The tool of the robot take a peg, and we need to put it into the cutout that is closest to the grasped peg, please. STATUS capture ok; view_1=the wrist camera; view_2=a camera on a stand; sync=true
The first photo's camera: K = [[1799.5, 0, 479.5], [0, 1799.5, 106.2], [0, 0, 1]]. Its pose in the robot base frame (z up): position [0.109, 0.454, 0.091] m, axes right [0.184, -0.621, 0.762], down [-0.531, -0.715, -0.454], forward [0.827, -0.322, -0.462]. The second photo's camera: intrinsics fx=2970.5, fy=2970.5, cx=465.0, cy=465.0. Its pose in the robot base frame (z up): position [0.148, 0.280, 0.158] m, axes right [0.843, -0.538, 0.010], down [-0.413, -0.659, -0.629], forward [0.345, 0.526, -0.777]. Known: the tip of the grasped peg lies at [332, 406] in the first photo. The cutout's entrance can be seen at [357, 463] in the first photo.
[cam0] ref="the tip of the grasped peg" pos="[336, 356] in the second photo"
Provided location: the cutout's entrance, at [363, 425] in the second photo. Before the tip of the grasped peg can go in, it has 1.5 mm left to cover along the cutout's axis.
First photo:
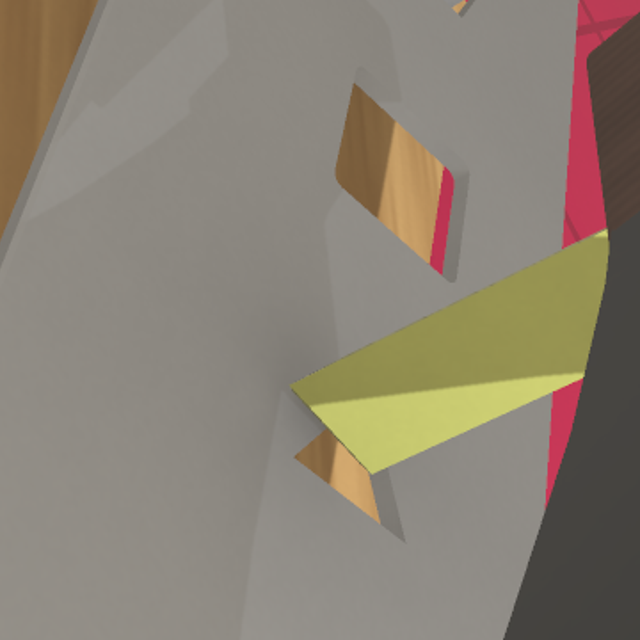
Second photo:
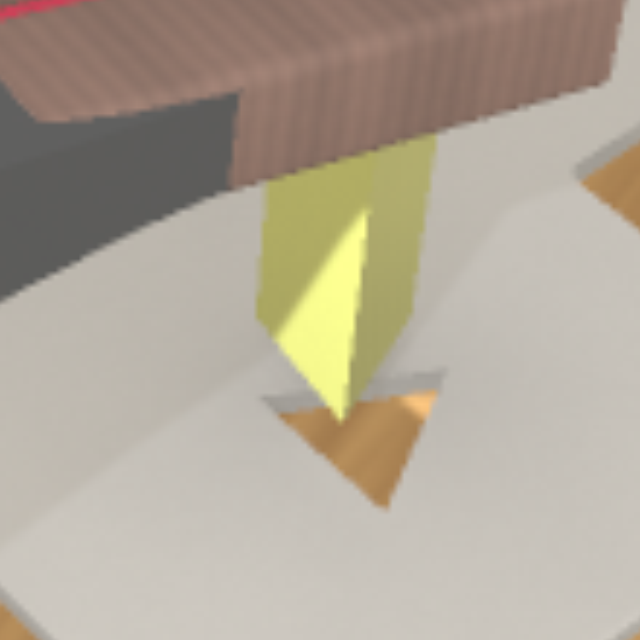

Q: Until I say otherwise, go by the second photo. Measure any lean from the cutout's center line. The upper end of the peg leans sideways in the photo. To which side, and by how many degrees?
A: Right, 6°
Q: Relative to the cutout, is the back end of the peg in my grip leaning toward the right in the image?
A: Yes
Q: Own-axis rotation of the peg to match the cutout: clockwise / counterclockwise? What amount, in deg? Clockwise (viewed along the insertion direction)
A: Counterclockwise, 7 deg
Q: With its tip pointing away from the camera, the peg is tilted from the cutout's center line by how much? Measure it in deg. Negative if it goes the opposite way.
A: 1
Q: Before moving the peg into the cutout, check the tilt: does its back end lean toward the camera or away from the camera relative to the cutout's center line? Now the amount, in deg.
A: Toward, 1 deg
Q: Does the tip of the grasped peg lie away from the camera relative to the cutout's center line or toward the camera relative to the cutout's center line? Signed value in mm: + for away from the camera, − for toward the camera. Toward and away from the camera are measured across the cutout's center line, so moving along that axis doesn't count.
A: 5
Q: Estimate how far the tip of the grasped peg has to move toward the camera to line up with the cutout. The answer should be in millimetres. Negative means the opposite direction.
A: 5
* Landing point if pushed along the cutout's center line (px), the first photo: [319, 413]
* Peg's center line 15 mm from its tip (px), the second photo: [353, 209]
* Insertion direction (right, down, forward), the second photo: [-0.01, 0.63, 0.78]
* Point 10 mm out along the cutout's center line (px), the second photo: [361, 328]
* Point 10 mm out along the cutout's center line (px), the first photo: [449, 417]
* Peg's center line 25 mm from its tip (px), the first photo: [590, 282]
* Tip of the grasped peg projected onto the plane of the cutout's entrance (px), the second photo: [336, 370]
